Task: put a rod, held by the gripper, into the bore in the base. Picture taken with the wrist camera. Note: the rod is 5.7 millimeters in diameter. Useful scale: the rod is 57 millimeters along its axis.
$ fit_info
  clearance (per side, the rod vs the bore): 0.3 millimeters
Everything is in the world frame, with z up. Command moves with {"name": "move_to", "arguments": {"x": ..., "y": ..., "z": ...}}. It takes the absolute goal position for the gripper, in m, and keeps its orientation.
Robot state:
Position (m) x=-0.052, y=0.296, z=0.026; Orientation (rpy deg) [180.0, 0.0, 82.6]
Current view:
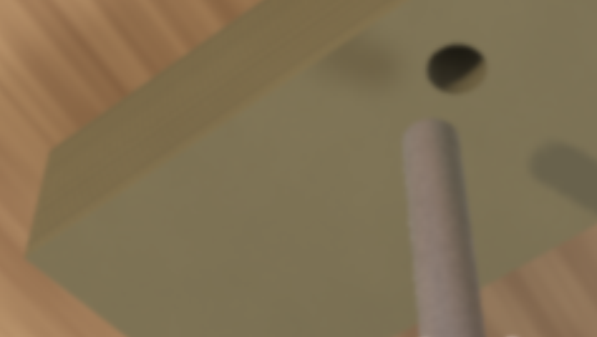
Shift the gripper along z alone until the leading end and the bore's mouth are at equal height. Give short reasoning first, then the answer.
Now at x=-0.052, y=0.296, z=0.026
Move by x=0.000, y=0.000, z=-0.009
x: -0.052 + 0.000 = -0.052
y: 0.296 + 0.000 = 0.296
z: 0.026 - 0.009 = 0.017
Final answer: {"name": "move_to", "arguments": {"x": -0.052, "y": 0.296, "z": 0.017}}
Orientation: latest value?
[180.0, 0.0, 82.6]
